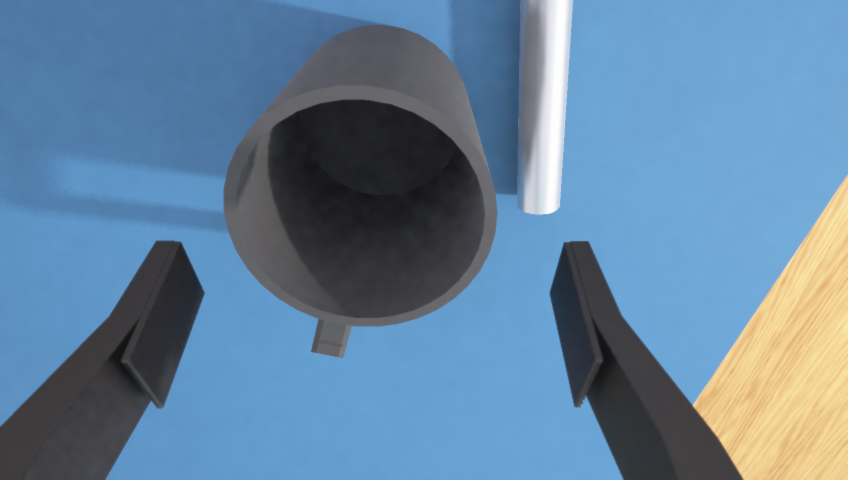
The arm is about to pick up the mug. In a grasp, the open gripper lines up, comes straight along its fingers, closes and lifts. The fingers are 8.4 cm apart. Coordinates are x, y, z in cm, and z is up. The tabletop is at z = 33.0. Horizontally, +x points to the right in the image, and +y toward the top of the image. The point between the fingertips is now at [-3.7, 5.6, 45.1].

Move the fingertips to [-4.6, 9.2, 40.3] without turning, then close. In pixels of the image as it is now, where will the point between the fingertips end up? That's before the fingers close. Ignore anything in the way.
[348, 61]

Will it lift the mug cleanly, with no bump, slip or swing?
No
